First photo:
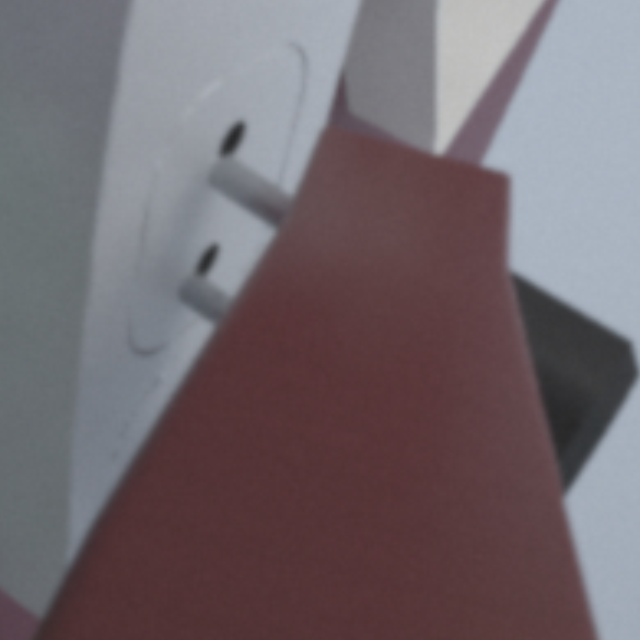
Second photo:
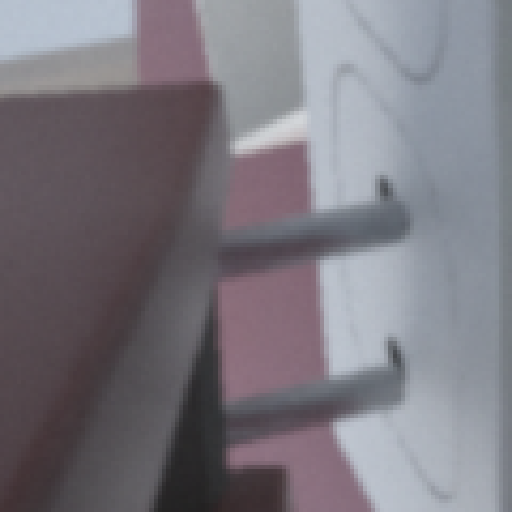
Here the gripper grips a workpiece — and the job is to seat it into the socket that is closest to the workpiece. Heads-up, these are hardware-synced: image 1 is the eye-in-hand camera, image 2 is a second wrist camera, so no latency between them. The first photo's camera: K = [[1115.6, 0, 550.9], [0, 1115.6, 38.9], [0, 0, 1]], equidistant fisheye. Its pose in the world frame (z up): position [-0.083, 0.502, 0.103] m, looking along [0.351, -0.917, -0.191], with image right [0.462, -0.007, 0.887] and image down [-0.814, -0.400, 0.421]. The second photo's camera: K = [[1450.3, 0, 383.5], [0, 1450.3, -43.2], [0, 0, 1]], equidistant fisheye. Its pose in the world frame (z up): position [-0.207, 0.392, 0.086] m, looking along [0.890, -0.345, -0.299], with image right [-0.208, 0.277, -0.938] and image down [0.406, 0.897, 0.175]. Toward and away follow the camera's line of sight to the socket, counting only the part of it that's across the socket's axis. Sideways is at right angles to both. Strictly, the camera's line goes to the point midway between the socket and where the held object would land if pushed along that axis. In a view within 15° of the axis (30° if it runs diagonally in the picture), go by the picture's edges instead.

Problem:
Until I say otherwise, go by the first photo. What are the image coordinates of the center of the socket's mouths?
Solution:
(218, 203)
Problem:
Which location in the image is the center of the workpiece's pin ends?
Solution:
(201, 229)
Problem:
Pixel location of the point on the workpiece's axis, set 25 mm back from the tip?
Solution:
(370, 343)
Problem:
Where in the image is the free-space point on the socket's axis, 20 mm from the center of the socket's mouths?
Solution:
(355, 281)
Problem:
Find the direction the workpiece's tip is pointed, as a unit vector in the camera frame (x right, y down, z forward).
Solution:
[-0.85, -0.48, 0.20]
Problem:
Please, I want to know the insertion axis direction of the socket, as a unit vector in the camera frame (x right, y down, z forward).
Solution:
[-0.89, -0.42, 0.19]
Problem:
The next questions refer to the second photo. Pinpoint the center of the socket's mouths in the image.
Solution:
(392, 285)
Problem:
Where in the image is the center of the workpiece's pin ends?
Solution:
(400, 304)
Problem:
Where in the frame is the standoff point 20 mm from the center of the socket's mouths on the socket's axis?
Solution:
(191, 334)
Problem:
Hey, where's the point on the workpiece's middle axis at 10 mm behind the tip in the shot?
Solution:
(299, 327)
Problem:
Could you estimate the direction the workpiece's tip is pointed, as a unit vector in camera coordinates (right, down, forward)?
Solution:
[0.93, -0.13, 0.35]
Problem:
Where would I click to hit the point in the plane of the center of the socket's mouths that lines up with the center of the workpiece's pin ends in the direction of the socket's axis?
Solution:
(408, 302)
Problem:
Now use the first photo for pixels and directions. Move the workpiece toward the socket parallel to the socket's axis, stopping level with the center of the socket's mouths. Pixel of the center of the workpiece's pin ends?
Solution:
(195, 226)
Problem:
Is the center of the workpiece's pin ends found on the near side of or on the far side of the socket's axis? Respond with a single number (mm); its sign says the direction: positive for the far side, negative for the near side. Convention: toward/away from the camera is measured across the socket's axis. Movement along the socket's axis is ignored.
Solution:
-3
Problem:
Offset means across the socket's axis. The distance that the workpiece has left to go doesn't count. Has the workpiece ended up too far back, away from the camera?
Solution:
No
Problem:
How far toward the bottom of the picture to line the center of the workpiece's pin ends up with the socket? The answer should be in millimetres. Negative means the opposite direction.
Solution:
-4
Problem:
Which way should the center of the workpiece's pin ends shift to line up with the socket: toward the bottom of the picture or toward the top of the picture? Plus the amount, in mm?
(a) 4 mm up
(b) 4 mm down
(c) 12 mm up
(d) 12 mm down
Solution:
a
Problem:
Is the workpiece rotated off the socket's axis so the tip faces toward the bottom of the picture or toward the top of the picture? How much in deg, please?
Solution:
4 degrees up
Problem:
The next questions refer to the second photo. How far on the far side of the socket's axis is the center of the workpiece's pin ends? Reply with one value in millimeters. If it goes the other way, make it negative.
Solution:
-4
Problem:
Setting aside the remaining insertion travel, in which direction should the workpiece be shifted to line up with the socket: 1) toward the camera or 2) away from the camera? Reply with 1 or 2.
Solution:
2
